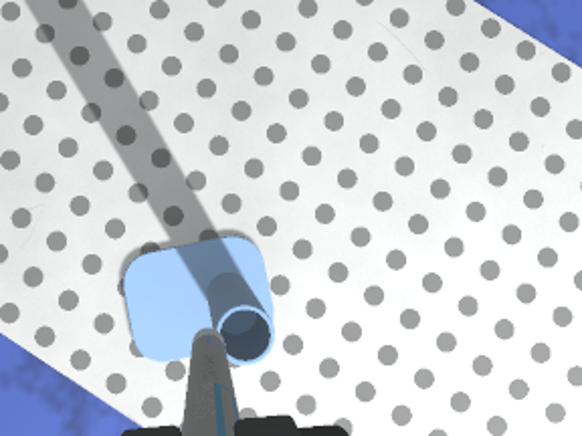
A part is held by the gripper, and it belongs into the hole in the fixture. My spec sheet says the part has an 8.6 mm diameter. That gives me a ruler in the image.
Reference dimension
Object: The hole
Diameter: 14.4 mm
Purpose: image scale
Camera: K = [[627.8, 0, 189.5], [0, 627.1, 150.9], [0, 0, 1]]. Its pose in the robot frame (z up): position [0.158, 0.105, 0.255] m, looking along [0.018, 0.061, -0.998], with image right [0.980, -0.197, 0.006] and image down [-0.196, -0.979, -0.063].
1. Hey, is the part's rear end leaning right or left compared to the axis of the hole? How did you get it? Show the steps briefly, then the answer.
Leading end at (208, 343)
50 mm back along its center line: (210, 384)
If it were straight, that would be at (217, 407)
The difference has a component of 7.4 px left
At about 5.28 px/mm, that's 7.4 / 5.28 = 1.4 mm
Its rear end leans asin(1.4 / 50) = 2° that way, so its leading end points right
So: Left
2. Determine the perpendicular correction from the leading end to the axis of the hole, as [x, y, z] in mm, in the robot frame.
[10.6, -2.2, 0.0]
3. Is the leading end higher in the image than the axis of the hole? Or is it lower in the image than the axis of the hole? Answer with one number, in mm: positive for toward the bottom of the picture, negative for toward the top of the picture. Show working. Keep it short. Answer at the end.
Leading end at (208, 343), hole at (245, 335)
Gap along the axis ≈ 10.2 mm
Pushed straight in, it lands at (207, 334)
Its miss has a component of 0.3 px toward the top of the picture
Scale that way ≈ 3.56 px/mm
Offset = 0.3 / 3.56 = 0.1 mm
So: -0.1
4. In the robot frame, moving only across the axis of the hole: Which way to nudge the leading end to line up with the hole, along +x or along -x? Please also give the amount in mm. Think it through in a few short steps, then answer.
Move right ≈ 10.9 mm, along [0.98, -0.20, 0.00]
Move toward the bottom of the picture ≈ 0.1 mm, along [-0.20, -0.98, 0.00]
x: 10.9 × 0.98 + 0.1 × -0.2 = 10.7 mm
So: +x, 10.7 mm
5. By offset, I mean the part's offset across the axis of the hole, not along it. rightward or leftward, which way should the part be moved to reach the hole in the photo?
rightward
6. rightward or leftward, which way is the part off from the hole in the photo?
leftward
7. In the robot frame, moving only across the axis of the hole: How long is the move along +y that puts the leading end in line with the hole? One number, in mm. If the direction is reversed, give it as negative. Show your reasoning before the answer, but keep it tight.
Move right ≈ 10.9 mm, along [0.98, -0.20, 0.00]
Move toward the bottom of the picture ≈ 0.1 mm, along [-0.20, -0.98, 0.00]
y: 10.9 × -0.2 + 0.1 × -0.98 = -2.3 mm
So: -2.3
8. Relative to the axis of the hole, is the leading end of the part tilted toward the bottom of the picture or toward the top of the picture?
Down
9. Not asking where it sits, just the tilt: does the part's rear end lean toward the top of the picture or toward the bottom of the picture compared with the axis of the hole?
Up
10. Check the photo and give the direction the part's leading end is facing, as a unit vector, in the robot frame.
[0.01, -0.09, -1.00]
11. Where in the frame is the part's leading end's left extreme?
(196, 343)
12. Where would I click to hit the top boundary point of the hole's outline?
(245, 309)
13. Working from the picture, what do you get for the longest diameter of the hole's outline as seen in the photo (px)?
51 px
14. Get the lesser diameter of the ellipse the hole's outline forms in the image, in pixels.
50 px
